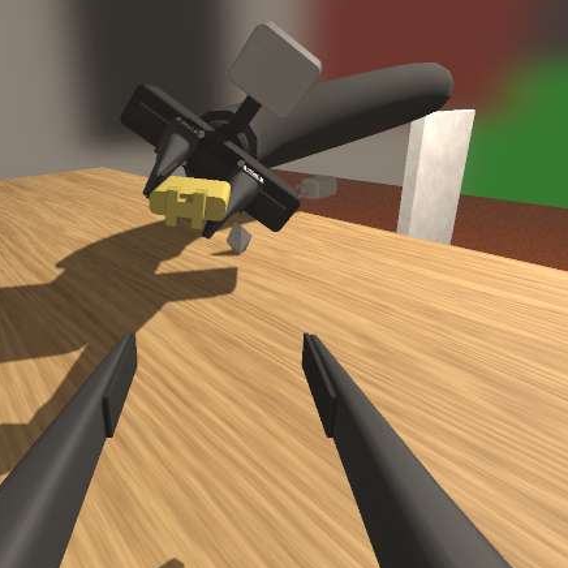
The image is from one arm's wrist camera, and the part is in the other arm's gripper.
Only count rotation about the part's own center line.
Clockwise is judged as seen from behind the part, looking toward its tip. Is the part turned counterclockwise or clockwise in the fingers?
Clockwise

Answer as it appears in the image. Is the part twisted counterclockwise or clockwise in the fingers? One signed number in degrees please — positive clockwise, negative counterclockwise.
-30

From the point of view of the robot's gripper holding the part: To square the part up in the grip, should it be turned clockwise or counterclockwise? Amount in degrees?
Counterclockwise, 30°

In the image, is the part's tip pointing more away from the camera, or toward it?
Toward
